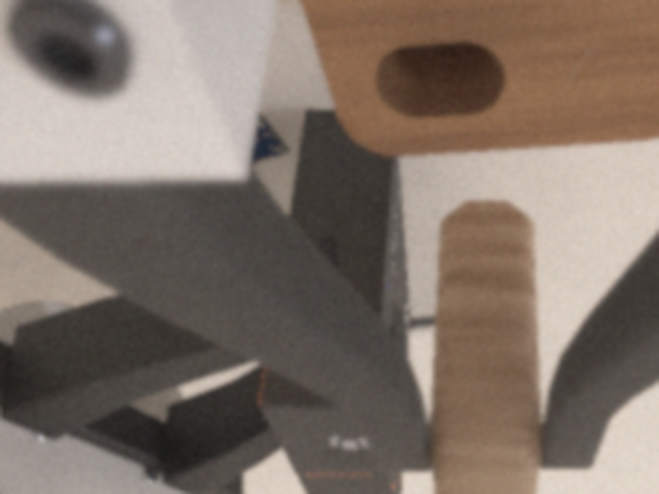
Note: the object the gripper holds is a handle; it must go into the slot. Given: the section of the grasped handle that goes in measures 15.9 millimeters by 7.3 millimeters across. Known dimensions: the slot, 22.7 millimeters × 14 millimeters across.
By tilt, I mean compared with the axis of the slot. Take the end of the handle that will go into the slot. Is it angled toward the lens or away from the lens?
Away from the lens

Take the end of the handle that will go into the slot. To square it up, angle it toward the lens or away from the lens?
Toward the lens

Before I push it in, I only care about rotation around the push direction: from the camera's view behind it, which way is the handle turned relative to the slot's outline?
Clockwise

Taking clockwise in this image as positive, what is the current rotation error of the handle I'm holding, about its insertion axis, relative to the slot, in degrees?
+4°

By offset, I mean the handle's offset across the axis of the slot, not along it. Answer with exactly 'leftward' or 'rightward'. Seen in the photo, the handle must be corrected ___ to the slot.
leftward

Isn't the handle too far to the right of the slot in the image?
Yes

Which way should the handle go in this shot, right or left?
It should go left.

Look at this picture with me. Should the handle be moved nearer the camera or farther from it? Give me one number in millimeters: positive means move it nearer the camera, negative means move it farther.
+6.8 mm

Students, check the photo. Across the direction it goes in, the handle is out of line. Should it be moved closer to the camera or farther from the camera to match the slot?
Closer

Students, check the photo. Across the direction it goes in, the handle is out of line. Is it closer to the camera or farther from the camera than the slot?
Farther
